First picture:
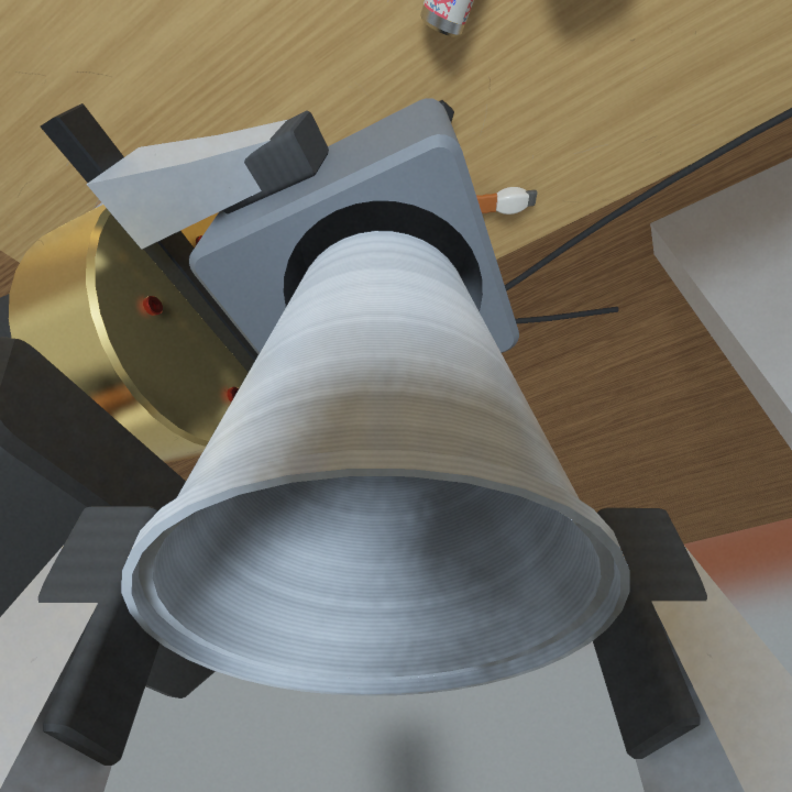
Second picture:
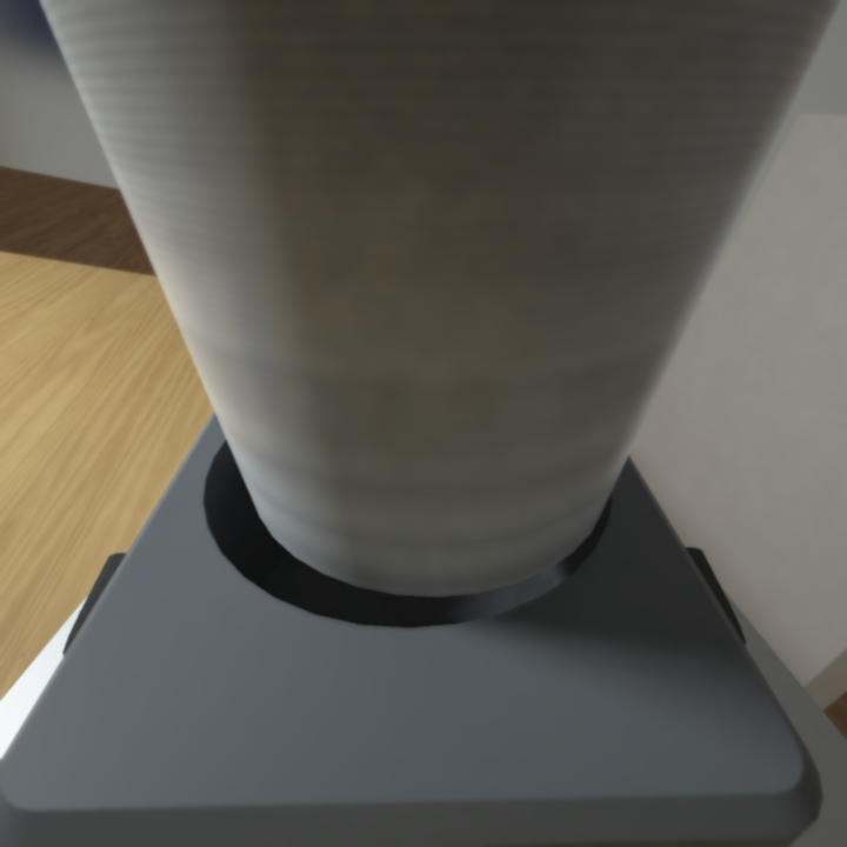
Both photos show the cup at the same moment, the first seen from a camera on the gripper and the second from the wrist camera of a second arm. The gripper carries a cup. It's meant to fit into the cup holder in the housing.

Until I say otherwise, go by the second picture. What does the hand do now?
It's lined up and straight, so slide it straight in.

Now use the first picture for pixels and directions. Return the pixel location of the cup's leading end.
x=382, y=312

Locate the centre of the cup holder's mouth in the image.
x=383, y=300

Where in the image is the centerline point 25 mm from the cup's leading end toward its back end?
x=382, y=382

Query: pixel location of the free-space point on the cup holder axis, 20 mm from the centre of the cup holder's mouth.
x=383, y=353

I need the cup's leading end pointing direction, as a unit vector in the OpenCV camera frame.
[-0.01, -0.67, 0.74]

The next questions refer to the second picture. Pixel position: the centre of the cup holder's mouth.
x=409, y=456

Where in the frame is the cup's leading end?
x=428, y=455

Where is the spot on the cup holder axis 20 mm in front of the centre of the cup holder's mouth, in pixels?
x=409, y=289

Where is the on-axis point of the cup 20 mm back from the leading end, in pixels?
x=431, y=282

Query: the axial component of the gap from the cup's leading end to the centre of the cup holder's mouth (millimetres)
1.0

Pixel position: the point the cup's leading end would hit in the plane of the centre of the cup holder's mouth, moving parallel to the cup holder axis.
x=428, y=462

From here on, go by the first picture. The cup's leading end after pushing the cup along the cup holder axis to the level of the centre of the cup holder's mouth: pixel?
x=382, y=310
